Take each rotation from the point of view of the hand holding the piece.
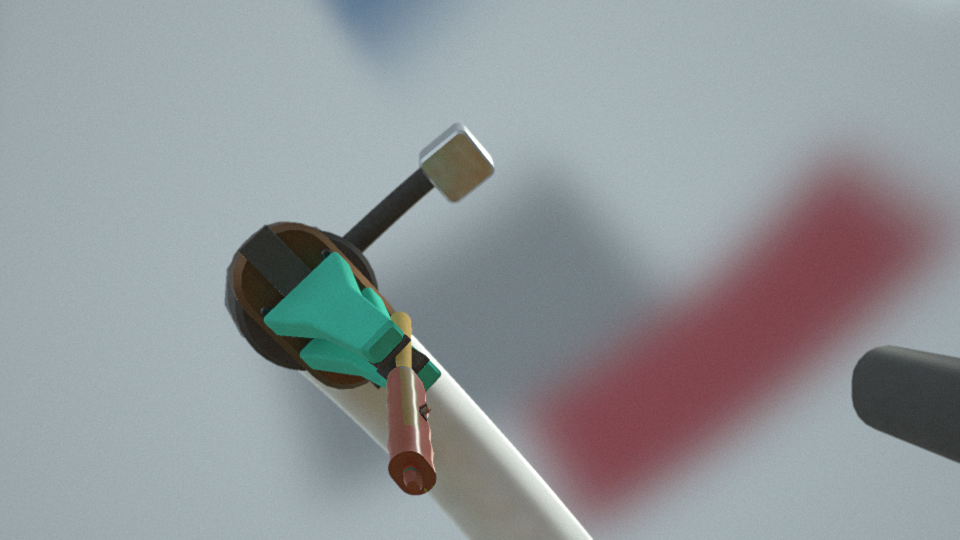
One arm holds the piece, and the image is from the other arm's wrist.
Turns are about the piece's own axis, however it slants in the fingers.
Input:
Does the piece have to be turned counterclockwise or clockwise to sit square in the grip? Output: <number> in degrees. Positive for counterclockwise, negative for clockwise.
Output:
-6

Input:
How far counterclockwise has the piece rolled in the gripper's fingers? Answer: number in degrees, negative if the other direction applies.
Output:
6
